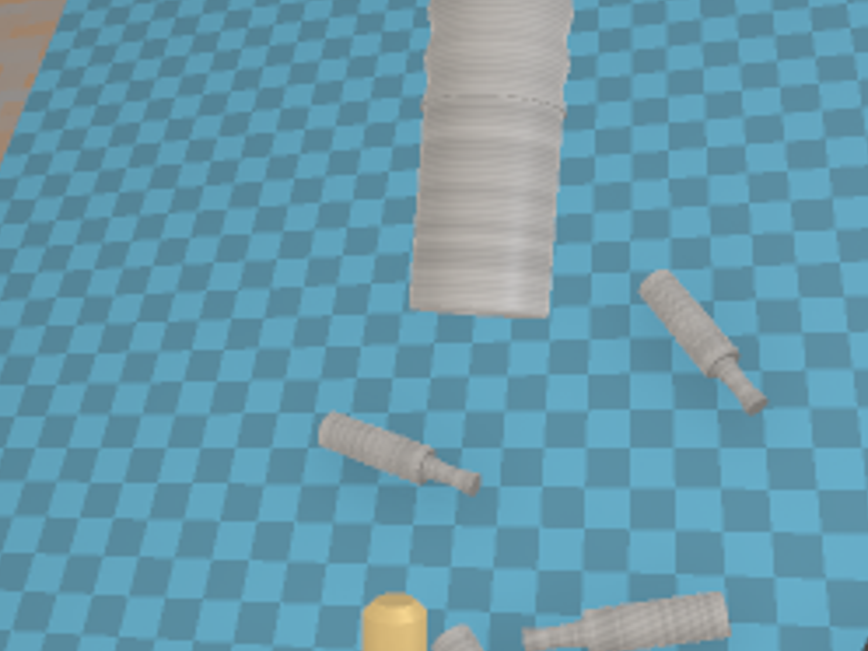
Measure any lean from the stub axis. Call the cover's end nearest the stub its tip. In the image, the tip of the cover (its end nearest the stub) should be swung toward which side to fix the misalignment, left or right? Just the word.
right

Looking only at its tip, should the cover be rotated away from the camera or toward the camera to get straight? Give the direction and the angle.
Away from the camera, 7°

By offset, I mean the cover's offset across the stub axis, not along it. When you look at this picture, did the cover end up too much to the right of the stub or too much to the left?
right

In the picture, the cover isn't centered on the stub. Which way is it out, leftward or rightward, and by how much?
Rightward, 7.1 mm

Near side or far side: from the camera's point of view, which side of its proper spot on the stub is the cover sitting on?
Far side

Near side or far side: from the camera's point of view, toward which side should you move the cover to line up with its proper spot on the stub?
Near side

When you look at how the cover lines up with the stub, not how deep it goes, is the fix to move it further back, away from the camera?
No
